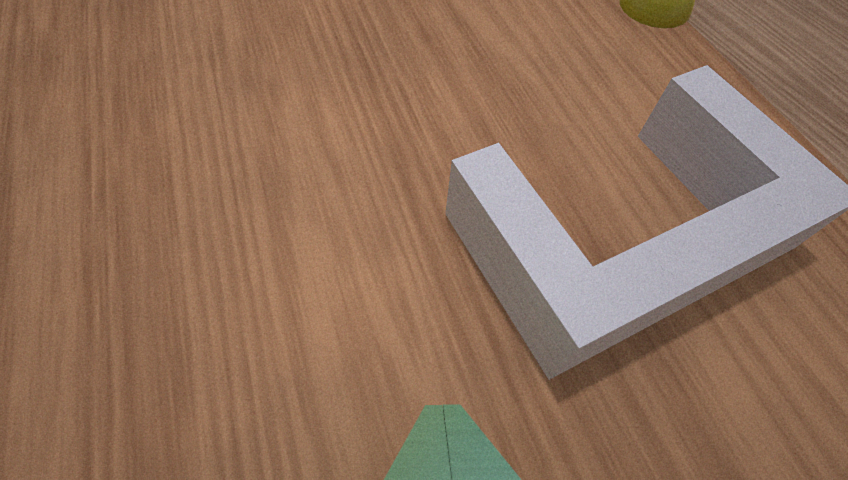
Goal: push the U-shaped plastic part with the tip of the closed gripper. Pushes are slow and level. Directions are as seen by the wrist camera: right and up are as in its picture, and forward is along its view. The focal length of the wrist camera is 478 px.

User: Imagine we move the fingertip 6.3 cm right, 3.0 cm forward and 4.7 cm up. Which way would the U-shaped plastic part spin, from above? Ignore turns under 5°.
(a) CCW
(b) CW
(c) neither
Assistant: c
